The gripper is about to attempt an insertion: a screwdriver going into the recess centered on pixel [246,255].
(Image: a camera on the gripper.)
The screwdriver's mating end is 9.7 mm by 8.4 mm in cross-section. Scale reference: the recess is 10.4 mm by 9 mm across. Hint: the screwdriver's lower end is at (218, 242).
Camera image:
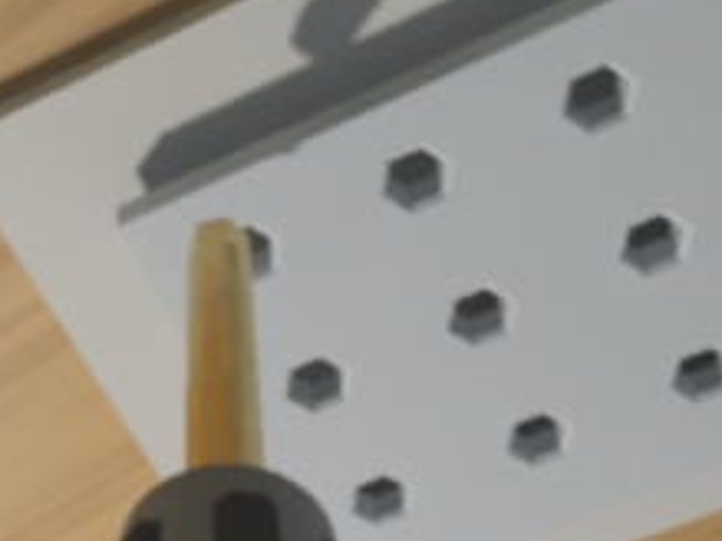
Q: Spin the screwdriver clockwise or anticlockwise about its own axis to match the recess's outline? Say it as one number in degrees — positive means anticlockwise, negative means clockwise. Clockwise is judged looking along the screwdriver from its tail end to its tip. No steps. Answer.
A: +12

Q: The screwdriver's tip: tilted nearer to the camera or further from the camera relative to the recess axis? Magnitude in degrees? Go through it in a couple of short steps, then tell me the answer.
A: Tip at (218, 242)
50 mm back along its center line: (223, 409)
If it were straight, that would be at (237, 435)
The difference has a component of 26.3 px nearer to the camera
At about 6.3 px/mm, that's 26.3 / 6.3 = 4.2 mm
Its tail end leans asin(4.2 / 50) = 5° that way, so its tip points further from the camera
Answer: 5 degrees further

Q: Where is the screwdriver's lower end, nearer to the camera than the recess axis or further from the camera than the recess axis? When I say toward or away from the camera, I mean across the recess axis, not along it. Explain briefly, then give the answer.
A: Tip at (218, 242), recess at (246, 255)
Gap along the axis ≈ 11.9 mm
Pushed straight in, it lands at (214, 205)
Its miss has a component of 53.0 px nearer to the camera
Scale that way ≈ 5.34 px/mm
Offset = 53.0 / 5.34 = 9.9 mm
Answer: nearer

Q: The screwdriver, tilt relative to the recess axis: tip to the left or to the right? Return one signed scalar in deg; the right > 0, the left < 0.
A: +2

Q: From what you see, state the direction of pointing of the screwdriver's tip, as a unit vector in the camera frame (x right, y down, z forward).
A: [0.04, -0.49, 0.87]
